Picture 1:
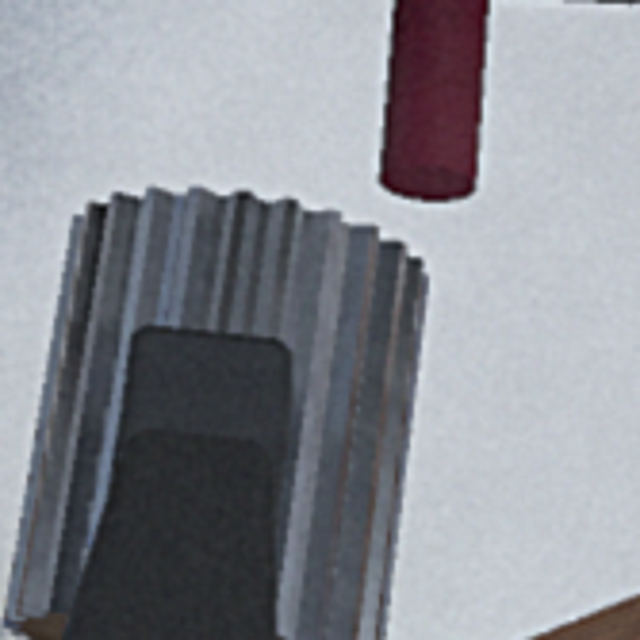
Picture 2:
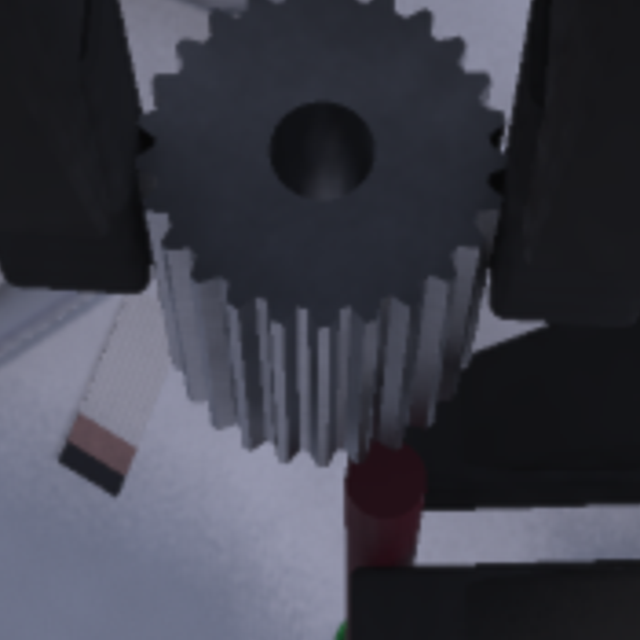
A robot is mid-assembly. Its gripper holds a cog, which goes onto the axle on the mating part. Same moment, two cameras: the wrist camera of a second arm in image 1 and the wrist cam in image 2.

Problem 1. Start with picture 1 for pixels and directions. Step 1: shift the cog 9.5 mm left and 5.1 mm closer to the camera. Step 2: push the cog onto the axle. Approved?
No. That move goes the wrong way. Tilt the cog's rear end 3 degrees right, pivoting on its leading end. Shift the cog 9.5 mm right and 5.1 mm closer to the camera. Then guide it straight on.
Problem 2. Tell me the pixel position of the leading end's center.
(251, 257)
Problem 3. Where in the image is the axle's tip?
(427, 184)
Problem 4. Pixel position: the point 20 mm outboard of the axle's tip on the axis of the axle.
(400, 537)
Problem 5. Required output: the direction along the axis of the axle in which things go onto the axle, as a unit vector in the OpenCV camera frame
[0.07, -0.97, 0.24]
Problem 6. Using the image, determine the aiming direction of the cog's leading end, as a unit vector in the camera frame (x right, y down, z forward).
[0.11, -0.96, 0.26]
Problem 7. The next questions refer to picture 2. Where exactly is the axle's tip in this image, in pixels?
(385, 478)
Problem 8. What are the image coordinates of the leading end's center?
(320, 319)
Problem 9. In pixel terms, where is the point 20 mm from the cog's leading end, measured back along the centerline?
(322, 175)
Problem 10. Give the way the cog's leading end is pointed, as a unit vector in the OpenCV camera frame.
[0.00, 0.19, 0.98]
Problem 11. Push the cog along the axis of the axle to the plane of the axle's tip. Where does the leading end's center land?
(321, 337)
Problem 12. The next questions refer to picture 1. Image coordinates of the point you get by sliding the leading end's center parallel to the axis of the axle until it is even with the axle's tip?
(256, 201)
